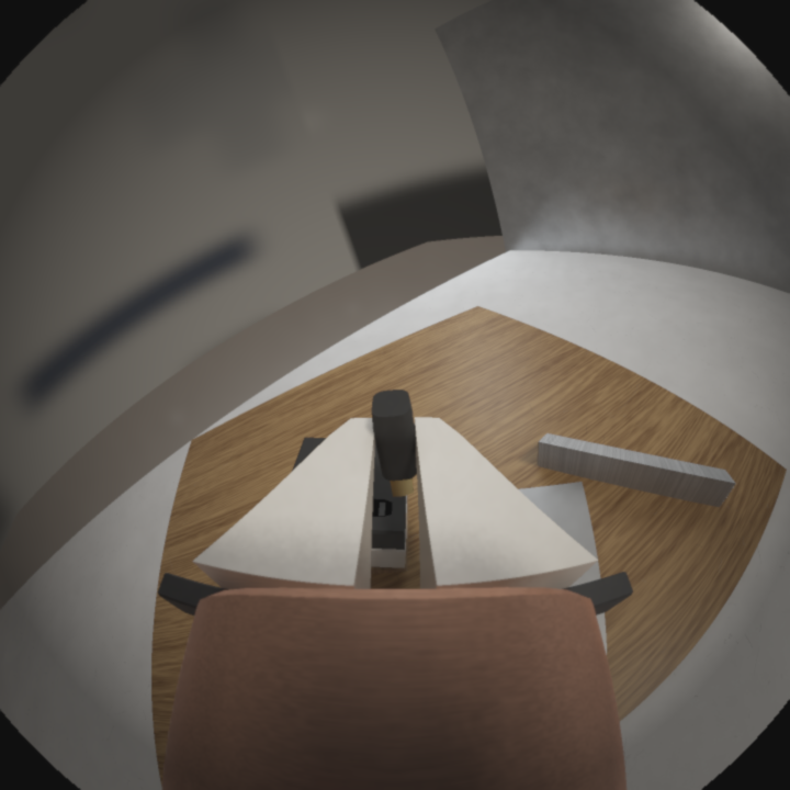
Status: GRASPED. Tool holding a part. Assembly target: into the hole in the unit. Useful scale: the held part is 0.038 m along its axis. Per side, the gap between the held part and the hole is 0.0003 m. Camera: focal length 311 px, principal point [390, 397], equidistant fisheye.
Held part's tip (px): [403, 487]
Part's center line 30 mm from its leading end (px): [393, 423]
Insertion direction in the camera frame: [0.01, 0.82, 0.57]
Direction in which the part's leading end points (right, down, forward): [0.12, 0.82, 0.56]
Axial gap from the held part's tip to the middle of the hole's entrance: 12.2 mm
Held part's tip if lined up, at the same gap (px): [380, 488]
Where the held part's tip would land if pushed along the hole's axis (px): [402, 506]

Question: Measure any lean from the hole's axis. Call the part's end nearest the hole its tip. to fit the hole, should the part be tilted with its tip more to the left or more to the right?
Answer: left

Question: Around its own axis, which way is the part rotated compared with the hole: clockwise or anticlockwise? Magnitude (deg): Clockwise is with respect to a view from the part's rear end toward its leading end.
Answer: Anticlockwise, 2 degrees

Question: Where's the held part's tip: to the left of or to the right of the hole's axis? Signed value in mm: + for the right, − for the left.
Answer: 8.0

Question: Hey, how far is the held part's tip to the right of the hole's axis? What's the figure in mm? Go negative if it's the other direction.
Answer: 8.0
